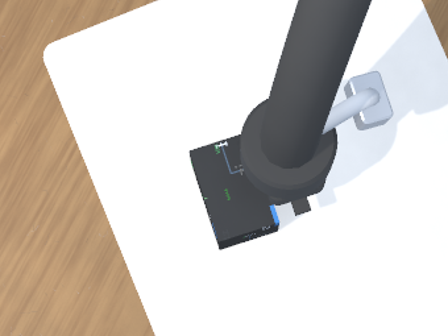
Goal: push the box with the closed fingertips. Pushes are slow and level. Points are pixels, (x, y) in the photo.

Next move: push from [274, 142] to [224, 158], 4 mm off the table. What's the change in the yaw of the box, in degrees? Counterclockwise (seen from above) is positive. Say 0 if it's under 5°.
27
